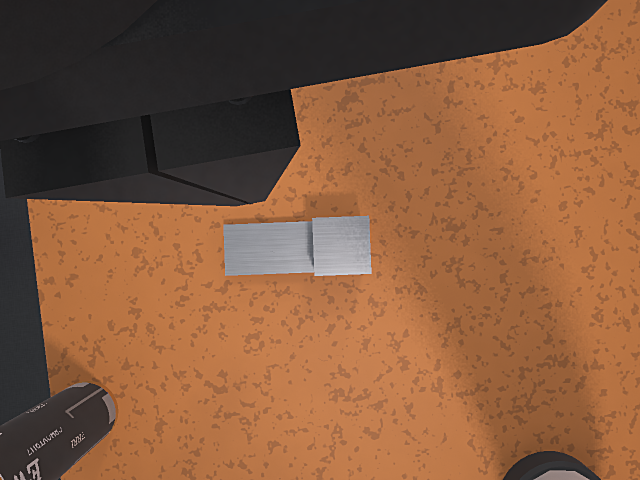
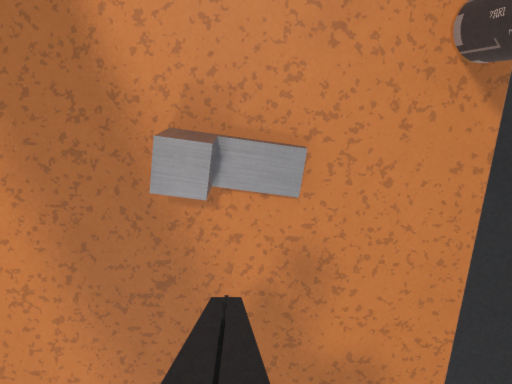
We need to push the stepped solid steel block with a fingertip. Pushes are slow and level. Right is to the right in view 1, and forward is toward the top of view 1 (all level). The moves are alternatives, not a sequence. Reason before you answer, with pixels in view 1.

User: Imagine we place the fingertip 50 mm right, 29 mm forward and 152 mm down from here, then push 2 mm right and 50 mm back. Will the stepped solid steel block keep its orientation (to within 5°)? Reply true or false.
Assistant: Center of mass: (317, 246)
Path: (345, 175) to (347, 239)
Looking along the push, its line passes 24 mm left of the center of mass.
Pushing on the left turns it clockwise.
Answer: false

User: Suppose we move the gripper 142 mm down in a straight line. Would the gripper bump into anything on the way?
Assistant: Path of the gripper's tip: (248, 184) to (280, 211)
Height above the table: 190 mm to 47 mm
Nothing is in the way.
Answer: No

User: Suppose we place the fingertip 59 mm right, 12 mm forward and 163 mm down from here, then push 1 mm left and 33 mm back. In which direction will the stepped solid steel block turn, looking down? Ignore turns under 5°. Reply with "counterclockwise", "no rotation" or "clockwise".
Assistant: Center of mass: (317, 246)
Path: (355, 198) to (355, 239)
Looking along the push, its line passes 30 mm left of the center of mass.
Pushing on the left turns it clockwise.
Answer: clockwise
